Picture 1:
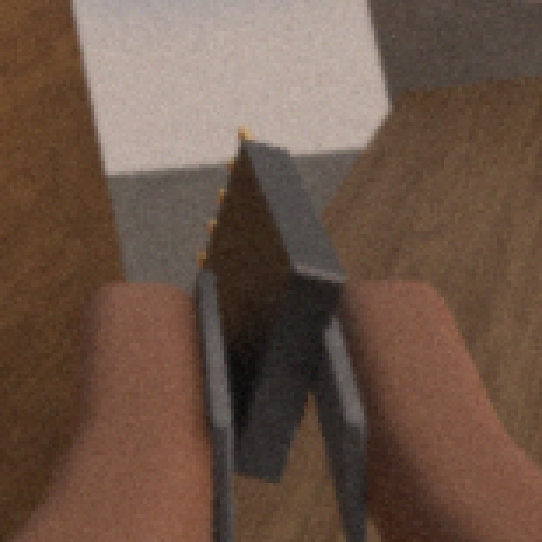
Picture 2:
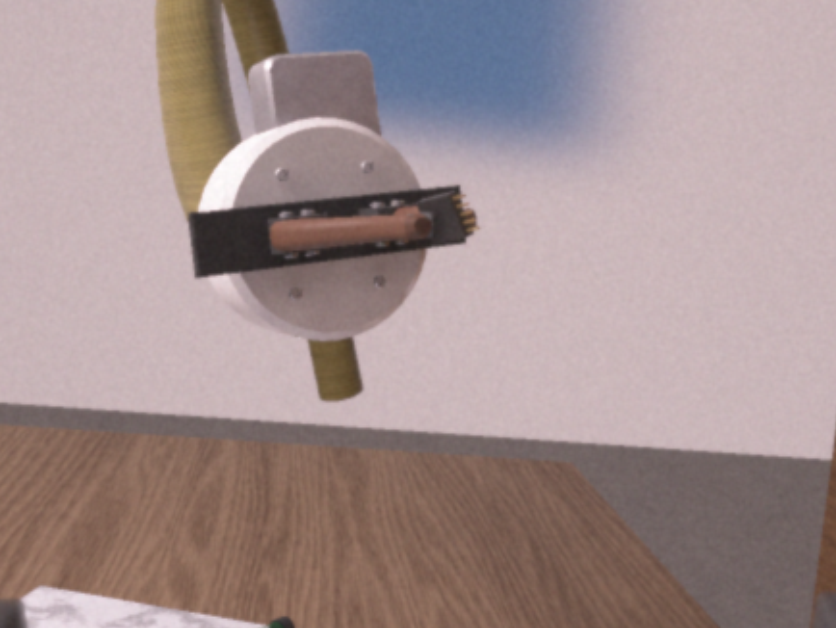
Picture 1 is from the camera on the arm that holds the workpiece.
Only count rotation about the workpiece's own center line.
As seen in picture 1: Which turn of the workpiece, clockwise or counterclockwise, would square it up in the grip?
Counterclockwise
